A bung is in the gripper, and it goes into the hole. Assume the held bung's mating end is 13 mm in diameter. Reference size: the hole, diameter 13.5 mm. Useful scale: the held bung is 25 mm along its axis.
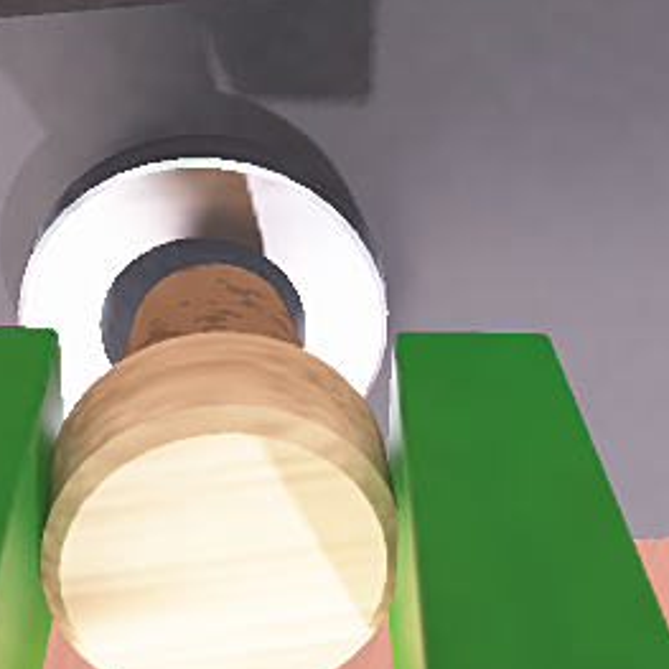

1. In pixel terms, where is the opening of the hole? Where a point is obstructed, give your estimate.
[203, 329]
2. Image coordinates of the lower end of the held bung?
[212, 334]
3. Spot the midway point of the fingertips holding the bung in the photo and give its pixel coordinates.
[227, 441]
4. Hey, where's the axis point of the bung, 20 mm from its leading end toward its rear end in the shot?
[222, 517]
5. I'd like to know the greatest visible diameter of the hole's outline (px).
207 px
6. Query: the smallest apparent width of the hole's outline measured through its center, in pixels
179 px
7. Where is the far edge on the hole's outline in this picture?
[194, 416]
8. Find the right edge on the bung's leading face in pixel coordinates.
[290, 339]
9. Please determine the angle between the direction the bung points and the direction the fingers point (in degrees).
4.5°
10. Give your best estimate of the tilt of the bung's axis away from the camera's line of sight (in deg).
28.3°
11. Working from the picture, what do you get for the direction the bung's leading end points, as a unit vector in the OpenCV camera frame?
[-0.11, -0.41, 0.90]
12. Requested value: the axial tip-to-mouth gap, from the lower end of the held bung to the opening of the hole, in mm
4 mm
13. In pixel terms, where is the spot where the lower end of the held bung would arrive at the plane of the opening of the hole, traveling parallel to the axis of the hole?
[215, 301]
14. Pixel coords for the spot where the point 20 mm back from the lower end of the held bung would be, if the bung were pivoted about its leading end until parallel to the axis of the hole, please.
[193, 526]
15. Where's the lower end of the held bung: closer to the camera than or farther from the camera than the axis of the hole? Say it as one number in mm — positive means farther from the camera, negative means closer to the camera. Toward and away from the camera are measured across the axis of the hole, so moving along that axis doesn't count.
-2
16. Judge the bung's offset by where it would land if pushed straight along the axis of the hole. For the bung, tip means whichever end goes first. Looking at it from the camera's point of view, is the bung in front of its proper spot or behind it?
front
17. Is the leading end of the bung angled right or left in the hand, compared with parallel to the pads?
Left
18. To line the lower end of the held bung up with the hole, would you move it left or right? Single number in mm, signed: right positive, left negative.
-1
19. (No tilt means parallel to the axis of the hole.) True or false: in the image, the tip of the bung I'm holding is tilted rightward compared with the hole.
False
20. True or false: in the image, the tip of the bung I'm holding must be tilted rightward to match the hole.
True
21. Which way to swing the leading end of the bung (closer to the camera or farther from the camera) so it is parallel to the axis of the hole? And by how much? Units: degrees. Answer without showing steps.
Closer, 2.0°
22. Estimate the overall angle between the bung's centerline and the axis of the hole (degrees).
4.5°
